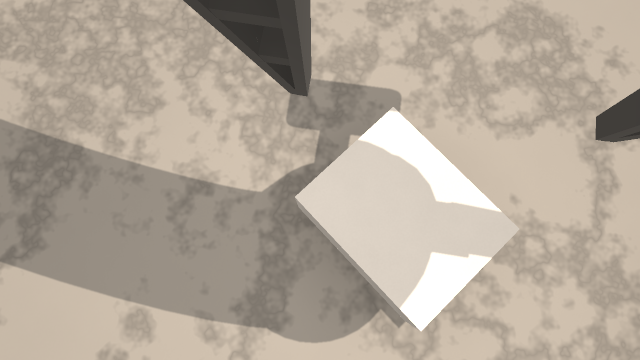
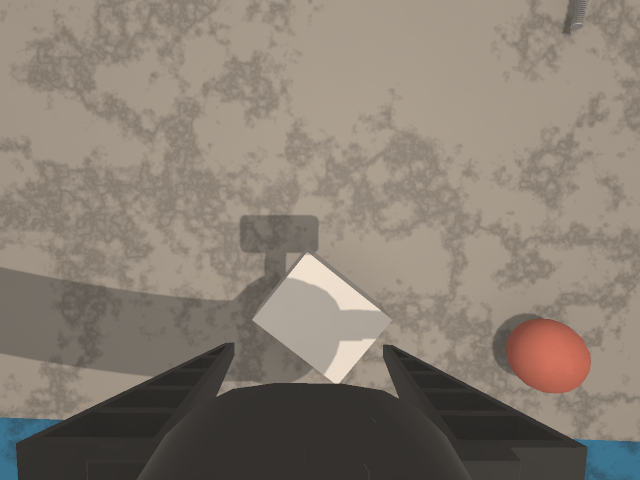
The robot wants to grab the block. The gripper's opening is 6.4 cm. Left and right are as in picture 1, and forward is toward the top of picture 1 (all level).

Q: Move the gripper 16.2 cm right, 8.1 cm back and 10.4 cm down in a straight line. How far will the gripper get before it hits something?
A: About 13.8 cm
